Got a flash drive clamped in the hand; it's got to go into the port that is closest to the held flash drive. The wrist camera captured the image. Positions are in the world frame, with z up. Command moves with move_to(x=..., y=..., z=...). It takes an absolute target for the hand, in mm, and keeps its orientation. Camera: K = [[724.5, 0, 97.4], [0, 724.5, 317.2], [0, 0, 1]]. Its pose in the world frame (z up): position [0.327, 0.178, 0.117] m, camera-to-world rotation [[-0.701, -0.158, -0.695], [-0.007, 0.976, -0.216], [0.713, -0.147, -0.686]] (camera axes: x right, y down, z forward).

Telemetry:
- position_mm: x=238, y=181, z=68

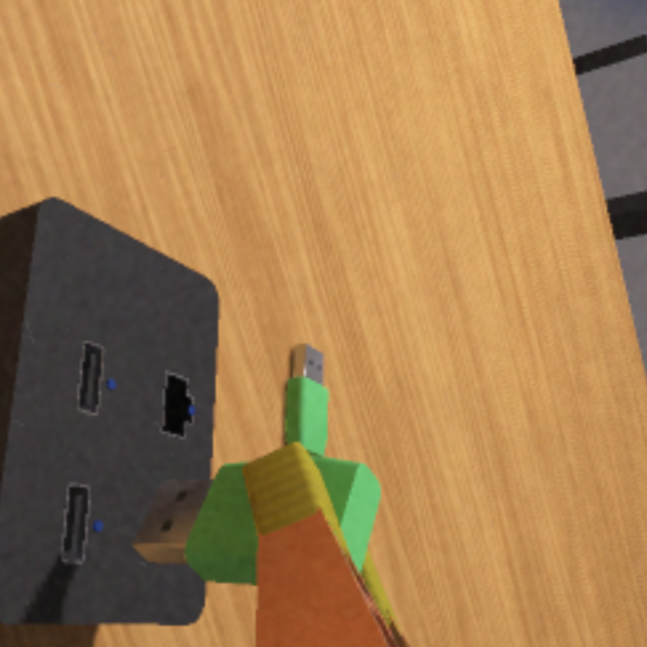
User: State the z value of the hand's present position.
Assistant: 68

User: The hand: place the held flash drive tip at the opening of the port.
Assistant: move_to(x=238, y=182, z=50)

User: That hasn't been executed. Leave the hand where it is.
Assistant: move_to(x=238, y=181, z=68)
